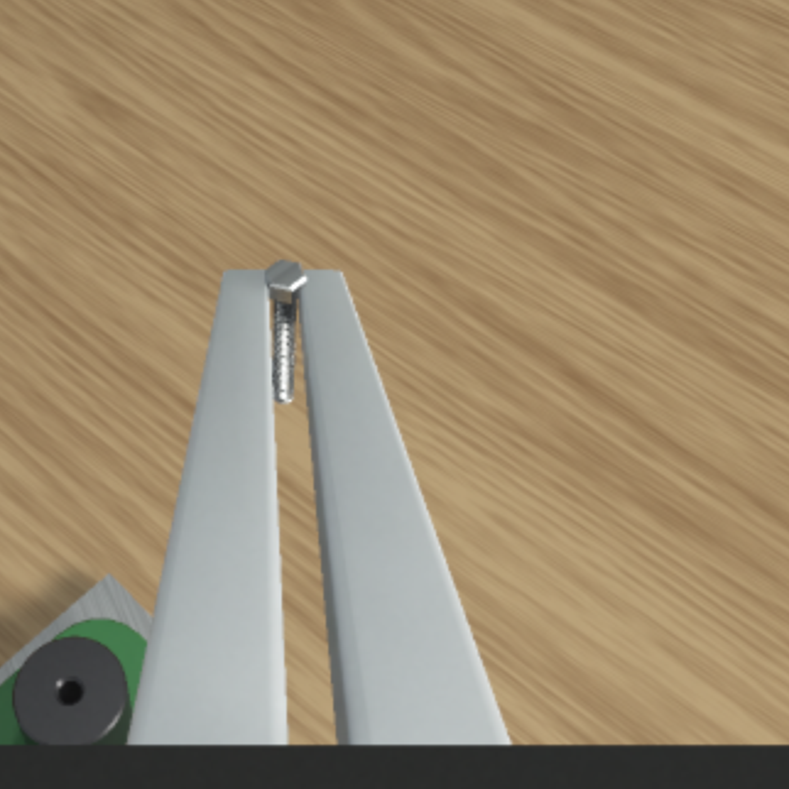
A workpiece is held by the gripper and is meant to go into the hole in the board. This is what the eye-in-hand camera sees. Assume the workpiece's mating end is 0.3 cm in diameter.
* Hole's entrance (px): [69, 690]
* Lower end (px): [282, 396]
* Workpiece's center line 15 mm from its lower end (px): [284, 324]
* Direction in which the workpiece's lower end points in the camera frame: [0.00, 0.69, 0.72]
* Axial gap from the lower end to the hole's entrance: 44.3 mm
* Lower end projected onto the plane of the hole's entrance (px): [276, 541]
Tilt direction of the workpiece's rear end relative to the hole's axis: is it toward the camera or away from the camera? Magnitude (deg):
5° away
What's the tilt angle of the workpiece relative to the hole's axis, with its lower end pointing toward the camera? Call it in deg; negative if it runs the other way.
+5
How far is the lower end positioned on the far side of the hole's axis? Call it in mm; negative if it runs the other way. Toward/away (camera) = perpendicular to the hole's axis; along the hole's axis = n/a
+20.0
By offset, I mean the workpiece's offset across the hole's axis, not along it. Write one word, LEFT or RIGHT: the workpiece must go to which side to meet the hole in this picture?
LEFT
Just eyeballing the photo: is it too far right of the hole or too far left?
It's too far right.
